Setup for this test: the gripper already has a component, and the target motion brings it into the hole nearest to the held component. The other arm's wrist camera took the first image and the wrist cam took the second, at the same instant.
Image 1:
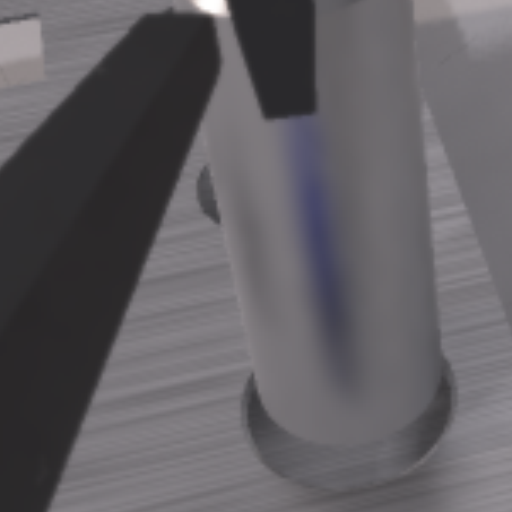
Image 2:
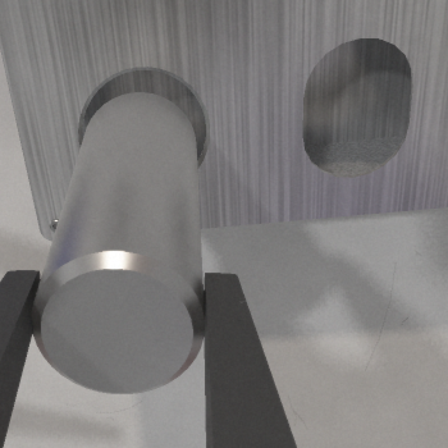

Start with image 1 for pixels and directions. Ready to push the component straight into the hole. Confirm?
Yes. It's lined up and straight, so slide it straight in.
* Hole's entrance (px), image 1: (349, 400)
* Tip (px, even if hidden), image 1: (351, 377)
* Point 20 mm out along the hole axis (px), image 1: (336, 320)
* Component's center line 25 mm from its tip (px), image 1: (335, 272)
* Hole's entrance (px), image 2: (143, 135)
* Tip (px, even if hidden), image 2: (139, 147)
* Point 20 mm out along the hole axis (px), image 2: (139, 163)
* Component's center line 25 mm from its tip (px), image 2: (134, 186)
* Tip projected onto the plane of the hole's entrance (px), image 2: (141, 138)
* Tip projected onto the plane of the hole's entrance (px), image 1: (354, 402)
